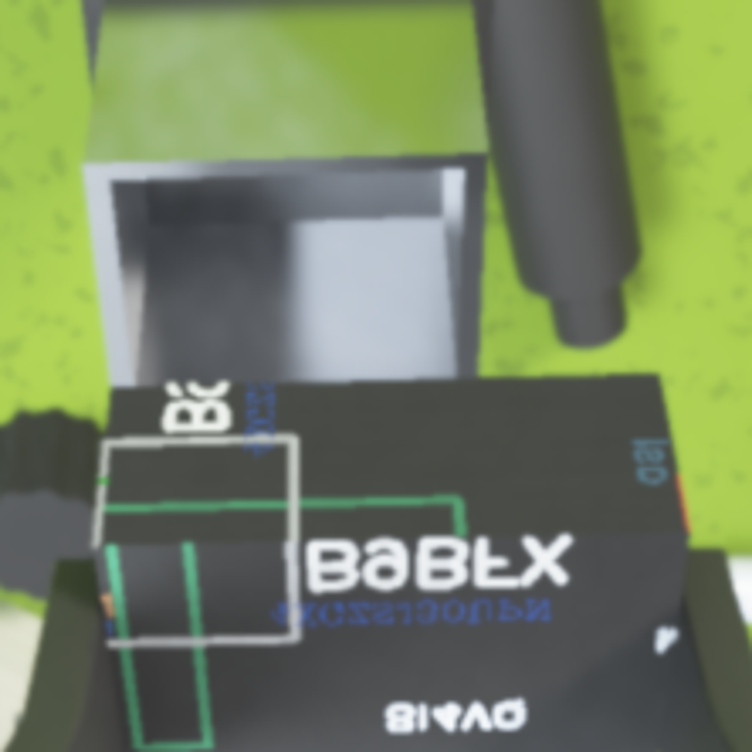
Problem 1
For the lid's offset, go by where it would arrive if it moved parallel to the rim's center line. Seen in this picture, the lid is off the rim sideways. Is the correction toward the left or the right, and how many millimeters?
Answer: Toward the left, 6.2 mm
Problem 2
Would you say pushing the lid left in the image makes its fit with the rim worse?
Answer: No
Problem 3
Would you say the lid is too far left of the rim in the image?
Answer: No
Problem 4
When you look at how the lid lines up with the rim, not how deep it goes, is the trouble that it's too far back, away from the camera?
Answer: No
